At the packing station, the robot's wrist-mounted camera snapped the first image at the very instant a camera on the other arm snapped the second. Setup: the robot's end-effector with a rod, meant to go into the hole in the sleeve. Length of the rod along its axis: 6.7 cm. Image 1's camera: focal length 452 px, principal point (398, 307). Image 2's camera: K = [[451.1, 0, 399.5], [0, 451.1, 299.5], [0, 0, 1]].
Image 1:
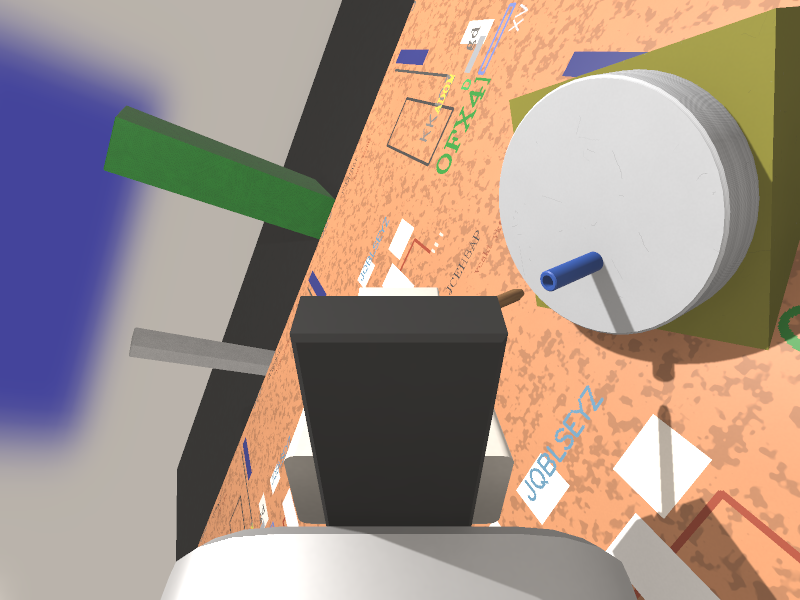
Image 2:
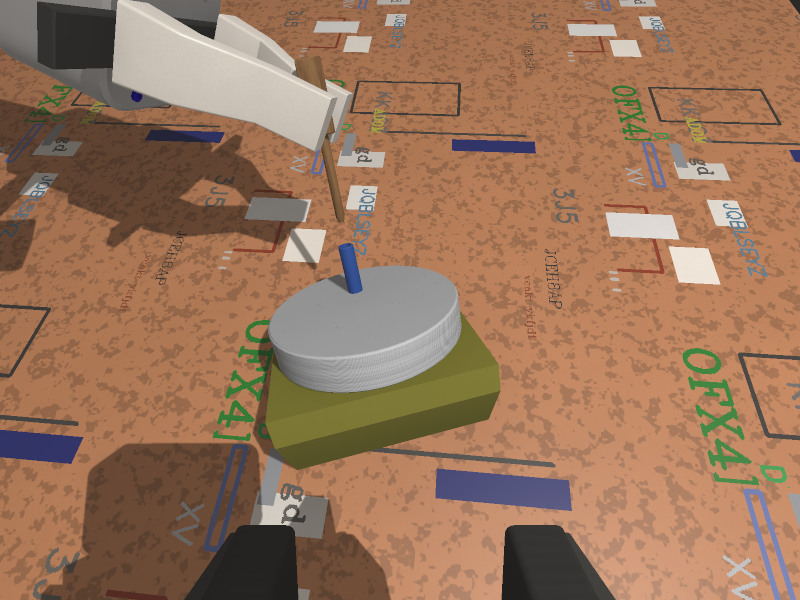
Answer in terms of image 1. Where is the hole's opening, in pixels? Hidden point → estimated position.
(547, 281)
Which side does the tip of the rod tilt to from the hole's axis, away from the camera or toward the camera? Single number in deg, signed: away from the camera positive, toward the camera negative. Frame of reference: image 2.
0
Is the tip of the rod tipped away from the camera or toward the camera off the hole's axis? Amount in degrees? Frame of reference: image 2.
0°
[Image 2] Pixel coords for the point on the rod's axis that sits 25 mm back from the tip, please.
(329, 166)
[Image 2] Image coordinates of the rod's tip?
(341, 221)
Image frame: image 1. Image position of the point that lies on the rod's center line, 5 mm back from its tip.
(509, 297)
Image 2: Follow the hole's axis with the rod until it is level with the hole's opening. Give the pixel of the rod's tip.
(346, 245)
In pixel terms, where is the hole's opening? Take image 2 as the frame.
(345, 245)
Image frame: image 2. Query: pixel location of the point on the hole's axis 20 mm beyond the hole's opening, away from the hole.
(336, 204)
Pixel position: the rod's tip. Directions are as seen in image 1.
(521, 292)
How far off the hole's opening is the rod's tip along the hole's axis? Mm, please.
11.5 mm
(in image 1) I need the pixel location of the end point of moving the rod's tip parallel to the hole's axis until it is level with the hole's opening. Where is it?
(546, 281)
